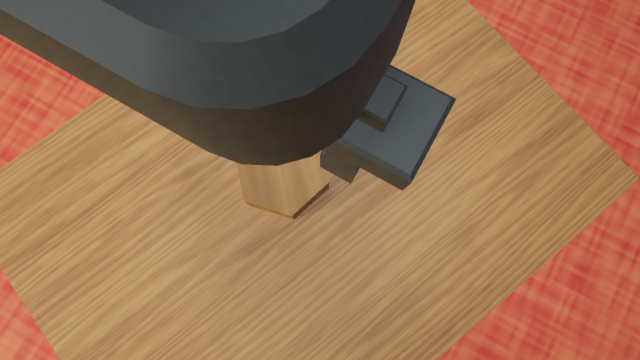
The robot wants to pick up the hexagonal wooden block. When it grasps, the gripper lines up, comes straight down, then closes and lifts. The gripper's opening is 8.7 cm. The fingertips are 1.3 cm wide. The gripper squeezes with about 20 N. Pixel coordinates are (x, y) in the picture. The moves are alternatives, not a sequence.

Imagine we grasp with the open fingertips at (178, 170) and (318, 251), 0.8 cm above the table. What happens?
A finger catches its edge, and pushes it aside.

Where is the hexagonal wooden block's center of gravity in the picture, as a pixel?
(283, 171)

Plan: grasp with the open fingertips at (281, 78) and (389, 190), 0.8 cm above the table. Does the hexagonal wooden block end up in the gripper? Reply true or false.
false

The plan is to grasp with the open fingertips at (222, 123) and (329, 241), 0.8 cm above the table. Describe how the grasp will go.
It's held firmly, and lifts cleanly.

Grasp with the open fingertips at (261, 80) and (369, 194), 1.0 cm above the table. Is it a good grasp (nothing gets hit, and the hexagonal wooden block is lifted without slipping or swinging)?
No.

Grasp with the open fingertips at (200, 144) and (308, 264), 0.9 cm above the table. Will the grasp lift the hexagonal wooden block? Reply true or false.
false

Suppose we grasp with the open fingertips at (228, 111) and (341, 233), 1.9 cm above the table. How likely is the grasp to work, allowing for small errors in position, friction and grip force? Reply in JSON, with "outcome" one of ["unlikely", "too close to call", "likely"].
{"outcome": "too close to call"}
